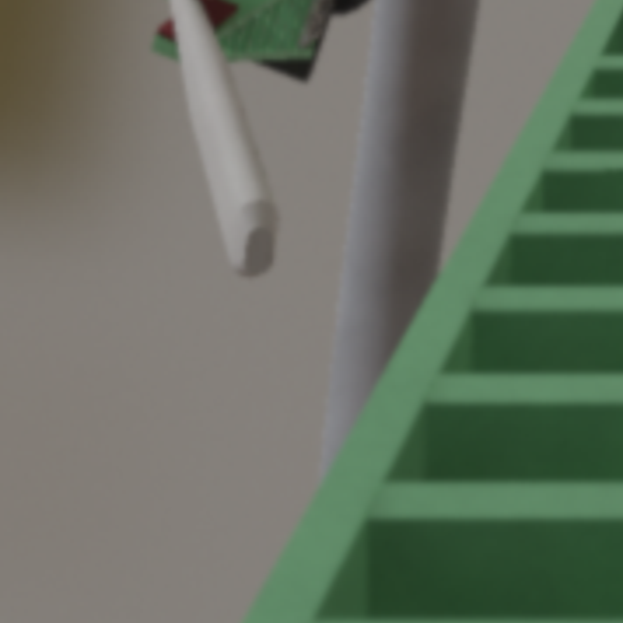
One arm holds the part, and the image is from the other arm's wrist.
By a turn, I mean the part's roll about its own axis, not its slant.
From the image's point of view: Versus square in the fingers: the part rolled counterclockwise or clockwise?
counterclockwise

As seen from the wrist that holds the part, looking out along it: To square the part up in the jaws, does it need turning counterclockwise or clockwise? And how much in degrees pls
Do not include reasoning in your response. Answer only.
counterclockwise, 10.4°

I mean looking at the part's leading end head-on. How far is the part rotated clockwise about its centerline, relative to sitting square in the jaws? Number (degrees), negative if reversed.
-10.4

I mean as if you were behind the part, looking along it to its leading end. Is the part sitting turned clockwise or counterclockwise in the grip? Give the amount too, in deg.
clockwise, 10.4°
